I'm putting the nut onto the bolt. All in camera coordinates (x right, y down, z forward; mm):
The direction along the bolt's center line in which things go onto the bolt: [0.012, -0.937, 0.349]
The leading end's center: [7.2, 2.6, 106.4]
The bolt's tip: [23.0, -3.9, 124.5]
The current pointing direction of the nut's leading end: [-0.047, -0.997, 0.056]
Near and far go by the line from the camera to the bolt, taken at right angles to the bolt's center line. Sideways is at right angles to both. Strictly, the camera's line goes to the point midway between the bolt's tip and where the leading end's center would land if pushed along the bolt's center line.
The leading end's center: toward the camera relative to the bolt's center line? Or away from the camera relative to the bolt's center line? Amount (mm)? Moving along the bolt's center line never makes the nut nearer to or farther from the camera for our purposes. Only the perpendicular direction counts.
toward, 17 mm
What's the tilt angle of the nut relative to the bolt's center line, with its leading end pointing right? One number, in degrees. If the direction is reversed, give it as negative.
-1
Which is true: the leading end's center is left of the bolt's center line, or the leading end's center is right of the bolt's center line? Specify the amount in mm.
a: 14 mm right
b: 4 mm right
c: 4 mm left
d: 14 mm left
d
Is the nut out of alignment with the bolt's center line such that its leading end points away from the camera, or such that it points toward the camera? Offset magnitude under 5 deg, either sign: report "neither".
toward
